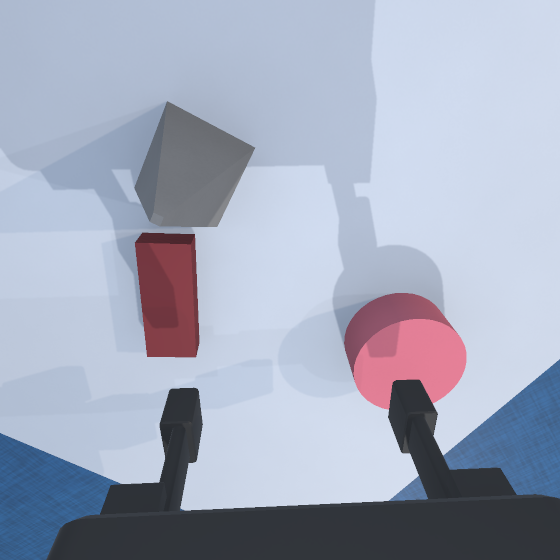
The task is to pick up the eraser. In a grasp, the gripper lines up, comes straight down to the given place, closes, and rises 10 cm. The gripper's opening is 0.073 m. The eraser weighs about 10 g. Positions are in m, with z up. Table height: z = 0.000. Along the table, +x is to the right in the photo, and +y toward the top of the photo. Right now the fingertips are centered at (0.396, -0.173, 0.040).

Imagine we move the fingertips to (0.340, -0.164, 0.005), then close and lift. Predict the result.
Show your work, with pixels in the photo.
Open fingertips: (81, 340) and (246, 334)
Their height above the table: 0.005 m
Way in: clear.
The fingers overlap it by 0.006 m from their tips.
Width at the pads: 0.022 m
Once gripped, the pads press on it head-on.
Weight: about 10 g
Center of mass: (170, 297), 0.021 m horizontally from the middle of where it's gripped
The pads can hold that.
Answer: It's held firmly, and lifts cleanly.
